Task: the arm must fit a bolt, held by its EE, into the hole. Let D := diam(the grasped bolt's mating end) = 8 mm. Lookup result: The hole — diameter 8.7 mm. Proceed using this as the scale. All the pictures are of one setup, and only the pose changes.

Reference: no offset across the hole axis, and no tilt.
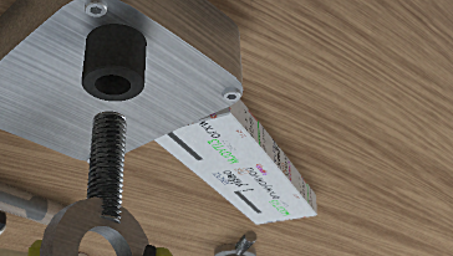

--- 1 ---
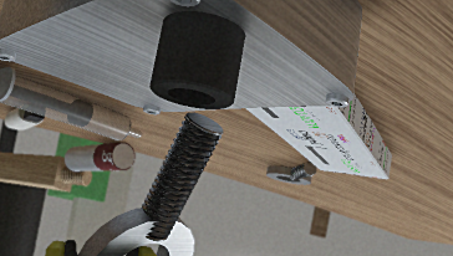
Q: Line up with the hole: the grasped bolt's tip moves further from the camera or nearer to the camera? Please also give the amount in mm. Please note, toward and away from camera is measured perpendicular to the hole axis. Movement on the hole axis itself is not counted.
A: 4.6 mm nearer
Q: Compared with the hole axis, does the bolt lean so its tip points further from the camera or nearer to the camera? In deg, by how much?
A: 31° nearer

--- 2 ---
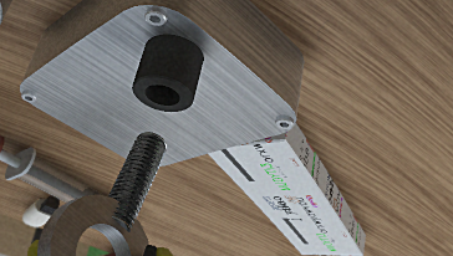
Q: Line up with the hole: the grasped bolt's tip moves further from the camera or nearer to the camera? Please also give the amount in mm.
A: 4.8 mm nearer
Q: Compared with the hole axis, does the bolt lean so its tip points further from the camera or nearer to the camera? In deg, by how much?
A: 12° further

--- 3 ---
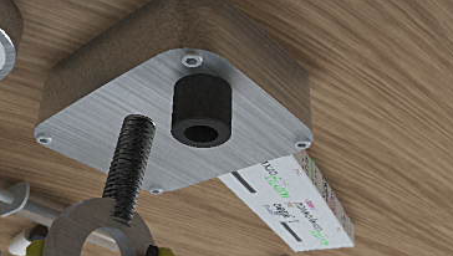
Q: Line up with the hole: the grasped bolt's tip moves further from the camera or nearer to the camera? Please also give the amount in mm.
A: 9.5 mm further
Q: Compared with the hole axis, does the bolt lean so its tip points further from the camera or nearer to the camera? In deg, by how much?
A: 0°

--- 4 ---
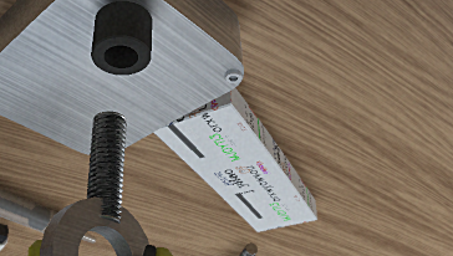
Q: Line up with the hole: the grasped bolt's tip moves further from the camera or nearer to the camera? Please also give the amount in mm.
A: 0.1 mm nearer
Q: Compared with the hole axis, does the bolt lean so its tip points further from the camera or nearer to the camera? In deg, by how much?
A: 5° nearer
